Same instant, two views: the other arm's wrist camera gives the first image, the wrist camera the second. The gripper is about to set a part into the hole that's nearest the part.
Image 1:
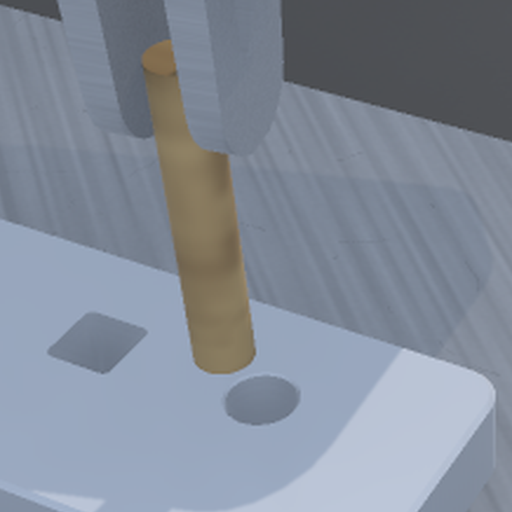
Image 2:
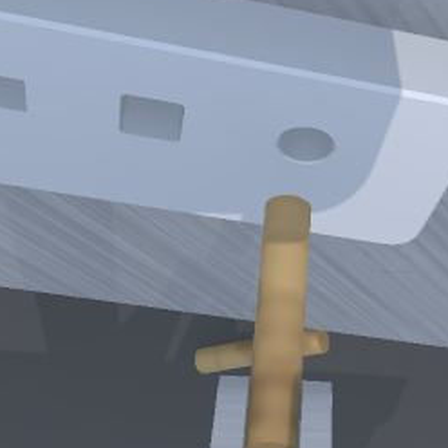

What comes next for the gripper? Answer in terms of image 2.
Move the part 1.5 mm right and 2.5 mm towards the camera. Then slide it straight in.

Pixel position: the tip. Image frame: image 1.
x=224, y=353

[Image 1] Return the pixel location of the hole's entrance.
x=261, y=398

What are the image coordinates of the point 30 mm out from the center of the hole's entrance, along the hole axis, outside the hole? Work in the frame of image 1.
x=220, y=102

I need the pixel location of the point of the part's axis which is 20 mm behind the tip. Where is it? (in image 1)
x=193, y=153

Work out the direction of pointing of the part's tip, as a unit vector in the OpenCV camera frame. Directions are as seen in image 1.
[0.00, 0.74, 0.67]

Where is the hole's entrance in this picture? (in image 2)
x=305, y=146

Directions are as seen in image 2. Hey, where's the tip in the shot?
x=288, y=208

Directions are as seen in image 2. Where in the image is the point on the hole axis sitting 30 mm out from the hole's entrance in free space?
x=290, y=393

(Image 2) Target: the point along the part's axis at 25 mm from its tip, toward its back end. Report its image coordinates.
x=273, y=419

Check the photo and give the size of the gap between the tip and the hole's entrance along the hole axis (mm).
6.8 mm

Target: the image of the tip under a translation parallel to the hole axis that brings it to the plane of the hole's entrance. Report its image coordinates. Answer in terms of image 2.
x=291, y=158

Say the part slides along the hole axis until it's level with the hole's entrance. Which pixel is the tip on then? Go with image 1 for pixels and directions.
x=233, y=413

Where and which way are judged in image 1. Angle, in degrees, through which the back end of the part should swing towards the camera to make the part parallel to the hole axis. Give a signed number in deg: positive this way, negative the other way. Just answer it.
0
